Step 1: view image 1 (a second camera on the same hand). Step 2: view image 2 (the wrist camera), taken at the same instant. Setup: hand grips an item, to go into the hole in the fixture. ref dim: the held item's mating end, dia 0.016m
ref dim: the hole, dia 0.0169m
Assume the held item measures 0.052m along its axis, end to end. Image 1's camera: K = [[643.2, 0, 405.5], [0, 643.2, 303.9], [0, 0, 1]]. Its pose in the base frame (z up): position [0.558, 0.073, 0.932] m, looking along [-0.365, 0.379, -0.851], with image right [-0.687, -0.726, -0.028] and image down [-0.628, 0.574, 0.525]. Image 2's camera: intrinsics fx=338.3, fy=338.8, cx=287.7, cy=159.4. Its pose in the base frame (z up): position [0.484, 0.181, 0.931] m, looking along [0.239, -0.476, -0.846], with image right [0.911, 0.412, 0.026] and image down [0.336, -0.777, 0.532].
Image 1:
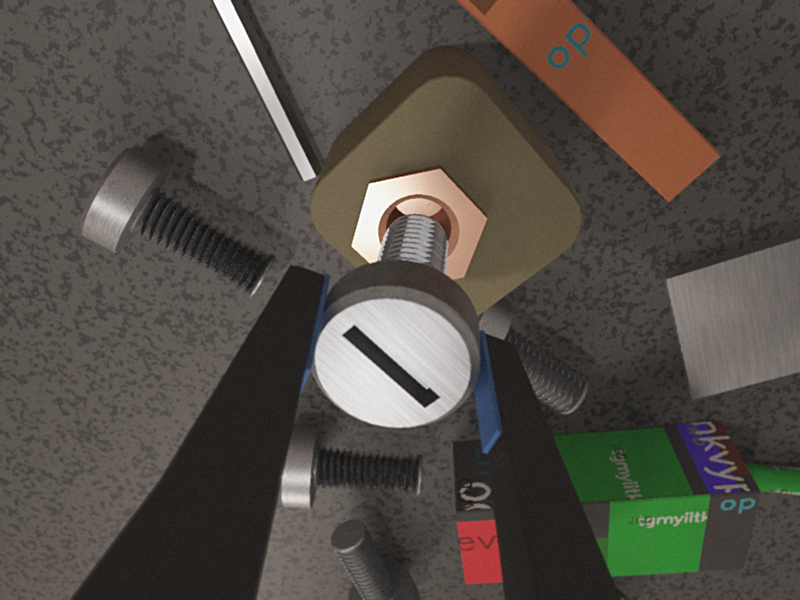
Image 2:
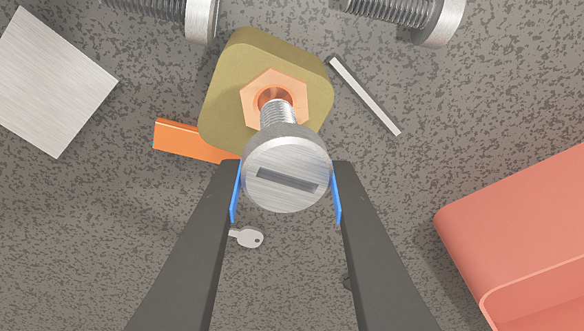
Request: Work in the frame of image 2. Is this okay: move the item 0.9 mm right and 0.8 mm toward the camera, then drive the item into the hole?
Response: Not yet. That move goes the wrong way. Swing the item's back end 4 degrees left, pivoting on its leading end. Move the item 0.9 mm left and 0.8 mm toward the camera. Then slide it straight in.
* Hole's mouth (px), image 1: [418, 232]
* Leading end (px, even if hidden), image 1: [416, 242]
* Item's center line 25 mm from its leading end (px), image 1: [406, 292]
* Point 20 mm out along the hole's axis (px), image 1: [417, 270]
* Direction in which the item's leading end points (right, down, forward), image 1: [0.09, -0.50, 0.86]
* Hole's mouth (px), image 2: [275, 105]
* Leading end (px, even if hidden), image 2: [277, 114]
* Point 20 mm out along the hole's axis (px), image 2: [274, 124]
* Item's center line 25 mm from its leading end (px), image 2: [281, 141]
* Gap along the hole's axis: 8.0 mm
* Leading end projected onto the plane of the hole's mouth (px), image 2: [277, 107]
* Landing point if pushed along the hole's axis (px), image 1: [416, 228]
